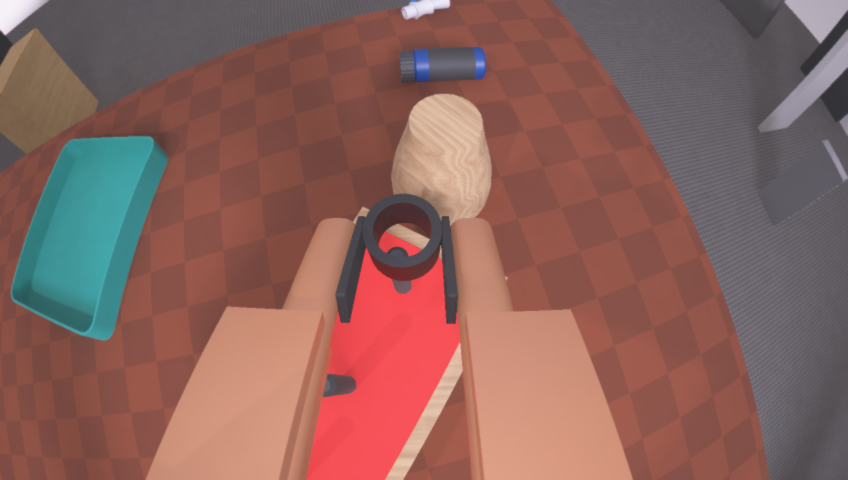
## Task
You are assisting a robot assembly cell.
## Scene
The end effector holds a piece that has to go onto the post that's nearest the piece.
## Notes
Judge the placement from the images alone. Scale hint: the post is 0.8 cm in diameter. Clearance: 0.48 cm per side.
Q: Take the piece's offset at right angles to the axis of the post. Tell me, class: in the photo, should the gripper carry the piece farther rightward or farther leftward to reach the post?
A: It should carry it farther leftward.
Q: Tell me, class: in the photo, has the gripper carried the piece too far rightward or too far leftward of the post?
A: It has carried it too far rightward.
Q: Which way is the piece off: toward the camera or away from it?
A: Away from the camera, 2.6 mm.
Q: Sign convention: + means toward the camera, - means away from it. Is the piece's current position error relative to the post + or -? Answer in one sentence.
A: The error is -.
